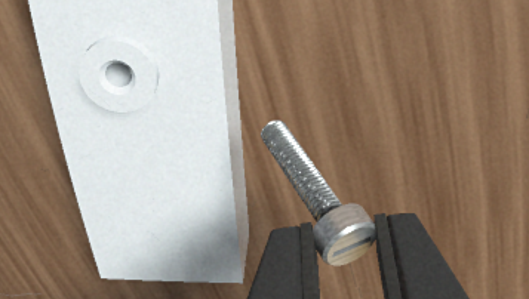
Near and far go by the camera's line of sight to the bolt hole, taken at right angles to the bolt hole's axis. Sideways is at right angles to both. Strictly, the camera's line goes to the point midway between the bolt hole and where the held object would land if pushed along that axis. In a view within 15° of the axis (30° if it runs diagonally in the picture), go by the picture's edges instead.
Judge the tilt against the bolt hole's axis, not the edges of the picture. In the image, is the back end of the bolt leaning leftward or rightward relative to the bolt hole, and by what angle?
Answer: Rightward, 30°
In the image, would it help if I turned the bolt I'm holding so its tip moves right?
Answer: Yes
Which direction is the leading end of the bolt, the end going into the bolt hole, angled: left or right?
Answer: left
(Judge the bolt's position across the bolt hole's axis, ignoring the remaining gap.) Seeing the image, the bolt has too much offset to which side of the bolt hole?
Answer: The right
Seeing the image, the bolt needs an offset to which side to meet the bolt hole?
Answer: The left
